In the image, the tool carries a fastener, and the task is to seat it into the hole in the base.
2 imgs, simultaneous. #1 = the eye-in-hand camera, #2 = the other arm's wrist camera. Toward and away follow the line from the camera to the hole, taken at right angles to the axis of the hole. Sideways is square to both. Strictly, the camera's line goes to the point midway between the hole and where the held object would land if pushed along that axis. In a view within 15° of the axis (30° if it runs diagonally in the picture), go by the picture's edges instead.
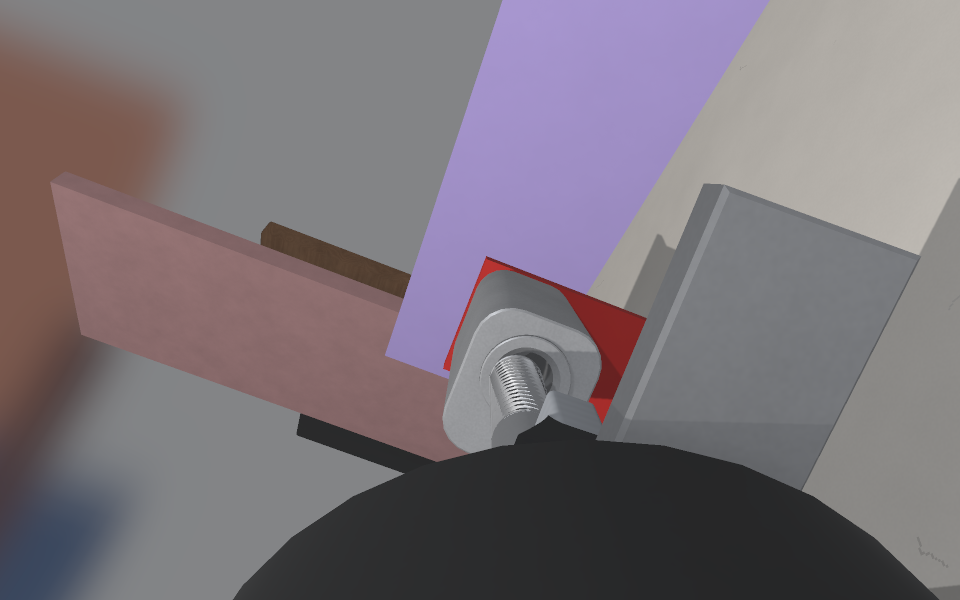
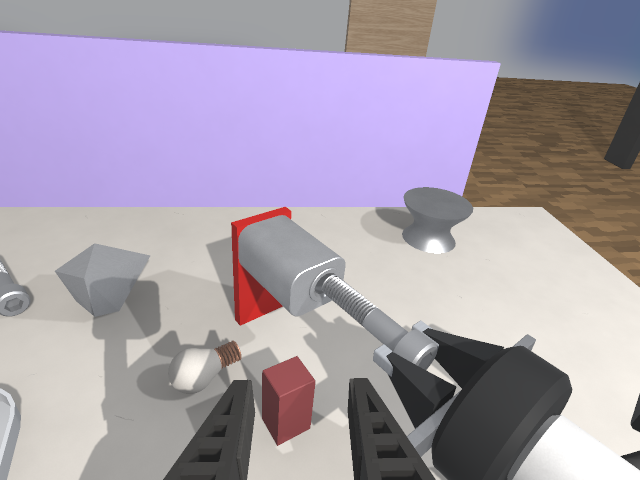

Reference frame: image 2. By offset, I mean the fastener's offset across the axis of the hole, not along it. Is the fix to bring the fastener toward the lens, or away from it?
Away from the lens, 2.5 mm.
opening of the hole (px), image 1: [525, 380]
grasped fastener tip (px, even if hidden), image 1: [515, 379]
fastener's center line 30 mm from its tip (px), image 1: [521, 420]
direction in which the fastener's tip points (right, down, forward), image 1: [0.00, -0.21, 0.98]
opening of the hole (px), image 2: [325, 285]
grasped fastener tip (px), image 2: [329, 283]
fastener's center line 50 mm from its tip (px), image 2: [380, 325]
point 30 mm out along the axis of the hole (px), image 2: [353, 309]
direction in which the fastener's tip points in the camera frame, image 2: [-0.62, -0.46, 0.63]
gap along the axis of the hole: 3.4 mm
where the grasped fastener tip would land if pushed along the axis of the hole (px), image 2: [326, 281]
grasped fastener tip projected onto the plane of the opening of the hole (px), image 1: [514, 375]
